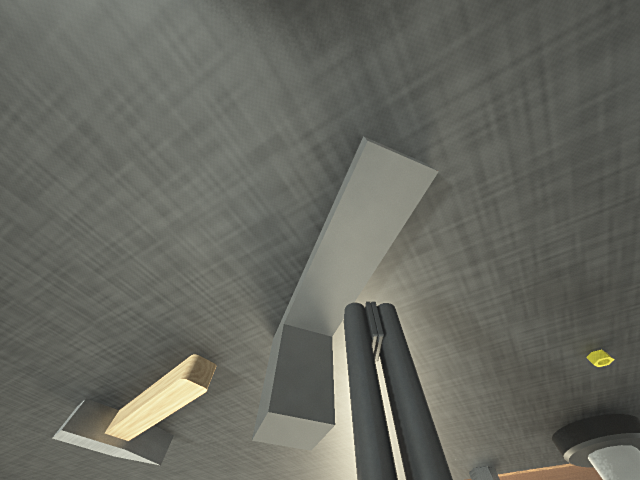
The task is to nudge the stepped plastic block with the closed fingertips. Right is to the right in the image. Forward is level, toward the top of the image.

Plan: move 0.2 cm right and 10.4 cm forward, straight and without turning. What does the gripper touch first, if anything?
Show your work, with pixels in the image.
Path of the gripper's tip: (368, 314) to (418, 38)
Height above the table: 4.7 cm to 4.7 cm
Nothing is in the way.
Answer: Nothing

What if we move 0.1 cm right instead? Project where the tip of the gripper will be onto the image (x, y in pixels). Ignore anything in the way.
(370, 314)

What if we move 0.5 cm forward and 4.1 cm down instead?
(358, 257)

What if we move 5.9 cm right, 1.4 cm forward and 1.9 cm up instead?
(534, 330)

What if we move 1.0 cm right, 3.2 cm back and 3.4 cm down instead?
(369, 307)

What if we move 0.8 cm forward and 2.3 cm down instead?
(363, 272)

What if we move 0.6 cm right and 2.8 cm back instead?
(373, 349)
